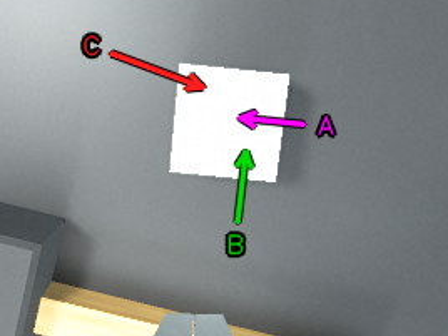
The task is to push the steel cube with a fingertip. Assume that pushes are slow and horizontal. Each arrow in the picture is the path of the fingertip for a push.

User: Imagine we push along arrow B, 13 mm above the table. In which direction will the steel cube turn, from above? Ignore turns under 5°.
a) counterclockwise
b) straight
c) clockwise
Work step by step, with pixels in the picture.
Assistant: The push goes from (237, 221) to (245, 152).
In the picture, it goes mostly up.
The center of mass is at (226, 118).
The push's line passes right of the center of mass.
Pushing up, right of the center of mass, turns it counterclockwise.
Answer: a
